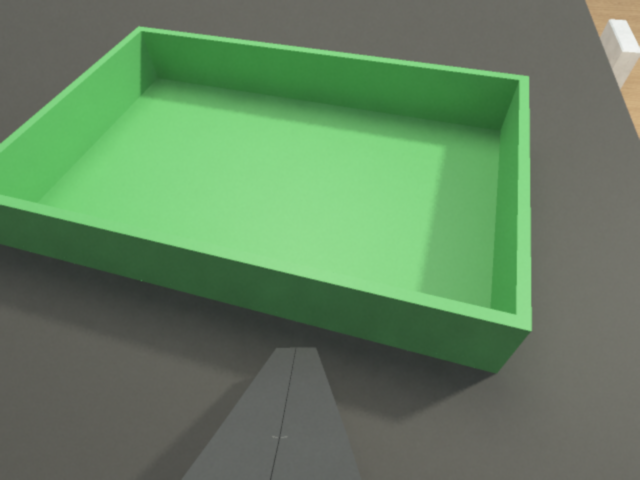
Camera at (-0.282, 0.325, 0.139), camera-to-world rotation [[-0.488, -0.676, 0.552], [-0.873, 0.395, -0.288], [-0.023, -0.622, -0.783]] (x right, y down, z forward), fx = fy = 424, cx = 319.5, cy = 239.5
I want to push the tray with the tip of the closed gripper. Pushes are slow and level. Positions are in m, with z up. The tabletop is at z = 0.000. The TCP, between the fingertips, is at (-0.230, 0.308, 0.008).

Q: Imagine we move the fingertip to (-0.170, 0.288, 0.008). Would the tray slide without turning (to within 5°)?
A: Yes.
